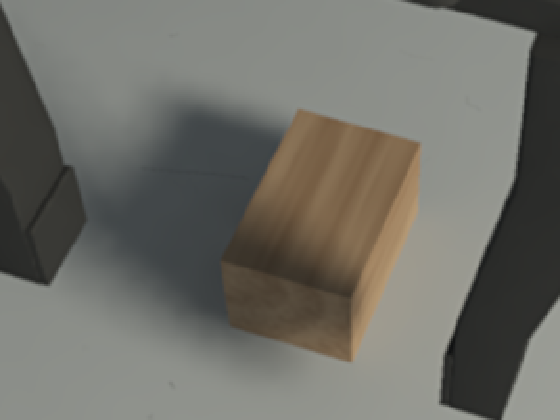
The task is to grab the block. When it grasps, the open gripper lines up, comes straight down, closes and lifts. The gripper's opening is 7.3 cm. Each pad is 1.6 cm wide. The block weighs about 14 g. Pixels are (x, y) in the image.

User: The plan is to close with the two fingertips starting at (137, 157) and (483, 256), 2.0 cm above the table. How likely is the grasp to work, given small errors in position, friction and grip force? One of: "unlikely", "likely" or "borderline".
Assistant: borderline
